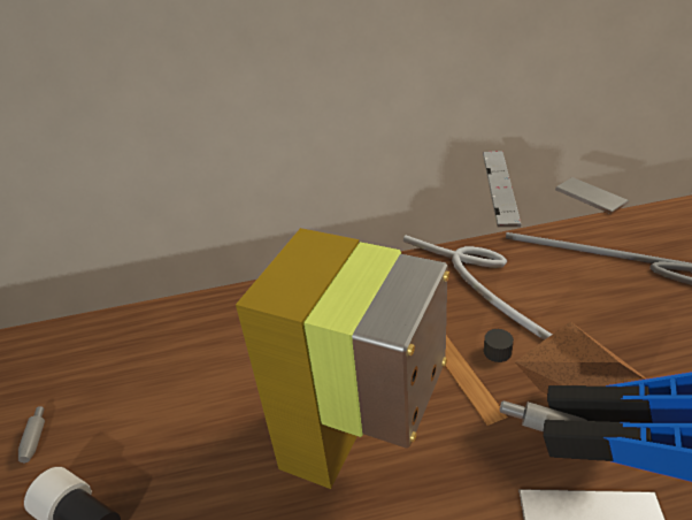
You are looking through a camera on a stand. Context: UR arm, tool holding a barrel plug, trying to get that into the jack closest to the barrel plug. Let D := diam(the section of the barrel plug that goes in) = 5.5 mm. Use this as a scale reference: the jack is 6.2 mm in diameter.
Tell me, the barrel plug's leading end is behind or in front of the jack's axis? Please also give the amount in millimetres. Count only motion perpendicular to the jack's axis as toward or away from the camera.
Can't tell exactly from this view: somewhere between 7 mm in front and 3 mm behind. I'd look again from closer, or from another side.
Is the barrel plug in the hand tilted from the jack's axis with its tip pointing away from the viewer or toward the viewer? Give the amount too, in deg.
toward, 8 degrees
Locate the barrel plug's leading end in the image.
[500, 406]
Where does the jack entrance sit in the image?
[414, 375]
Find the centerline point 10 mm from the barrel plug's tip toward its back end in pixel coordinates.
[522, 412]
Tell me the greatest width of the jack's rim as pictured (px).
13 px
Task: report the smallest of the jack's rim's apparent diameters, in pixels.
3 px
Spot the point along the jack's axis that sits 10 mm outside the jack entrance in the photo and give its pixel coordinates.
[434, 381]
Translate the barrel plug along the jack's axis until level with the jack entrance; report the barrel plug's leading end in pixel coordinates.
[413, 381]
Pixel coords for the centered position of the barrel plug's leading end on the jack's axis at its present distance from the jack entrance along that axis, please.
[501, 400]
